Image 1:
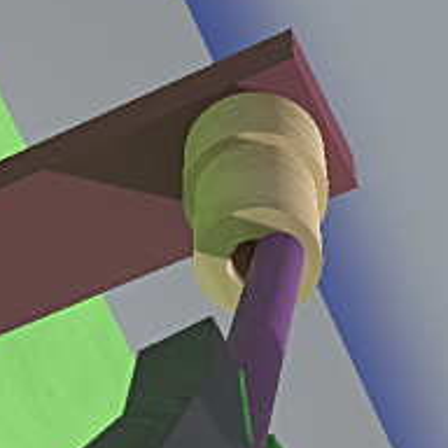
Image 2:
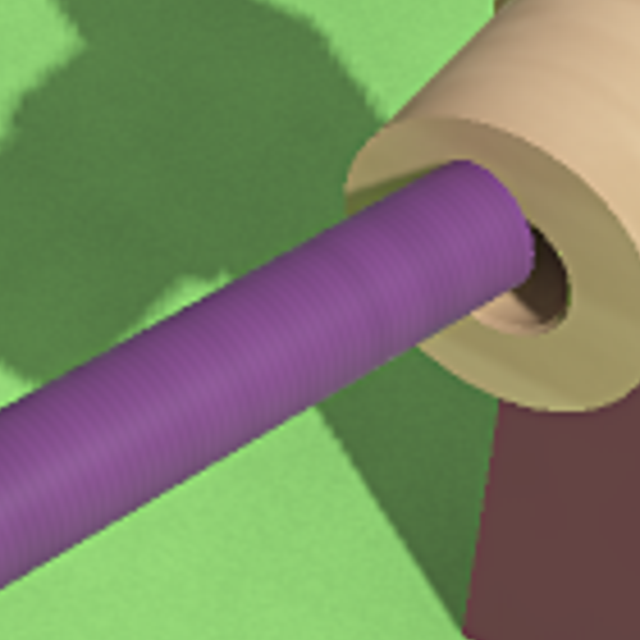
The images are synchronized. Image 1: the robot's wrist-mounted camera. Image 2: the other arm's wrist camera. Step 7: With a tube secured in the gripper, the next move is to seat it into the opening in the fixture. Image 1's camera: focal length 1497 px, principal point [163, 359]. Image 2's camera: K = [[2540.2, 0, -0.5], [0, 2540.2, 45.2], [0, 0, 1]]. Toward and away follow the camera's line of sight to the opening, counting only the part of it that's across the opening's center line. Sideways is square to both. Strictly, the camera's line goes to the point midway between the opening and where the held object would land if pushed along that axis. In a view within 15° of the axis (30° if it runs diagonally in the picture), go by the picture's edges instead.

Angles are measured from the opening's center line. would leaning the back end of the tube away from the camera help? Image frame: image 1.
yes
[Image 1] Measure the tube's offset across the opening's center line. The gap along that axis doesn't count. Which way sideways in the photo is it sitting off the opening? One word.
right
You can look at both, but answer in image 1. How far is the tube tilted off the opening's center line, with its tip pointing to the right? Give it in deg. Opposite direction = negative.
6
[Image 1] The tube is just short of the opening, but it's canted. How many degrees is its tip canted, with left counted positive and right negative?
-6°
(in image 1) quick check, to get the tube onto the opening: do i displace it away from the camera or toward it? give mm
away from the camera, 2.0 mm
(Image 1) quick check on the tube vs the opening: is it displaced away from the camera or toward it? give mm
toward the camera, 2.0 mm
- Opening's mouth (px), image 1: [257, 264]
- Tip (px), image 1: [279, 255]
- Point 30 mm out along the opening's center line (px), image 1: [261, 382]
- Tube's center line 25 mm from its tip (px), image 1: [265, 311]
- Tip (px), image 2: [482, 223]
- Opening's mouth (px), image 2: [495, 266]
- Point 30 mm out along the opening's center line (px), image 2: [181, 617]
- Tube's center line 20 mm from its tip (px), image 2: [195, 387]
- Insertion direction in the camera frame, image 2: [0.62, -0.51, 0.59]
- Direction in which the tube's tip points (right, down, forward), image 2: [0.81, -0.38, 0.44]
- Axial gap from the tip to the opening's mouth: 1.2 mm
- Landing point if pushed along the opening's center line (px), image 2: [493, 211]
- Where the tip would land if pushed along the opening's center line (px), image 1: [279, 251]
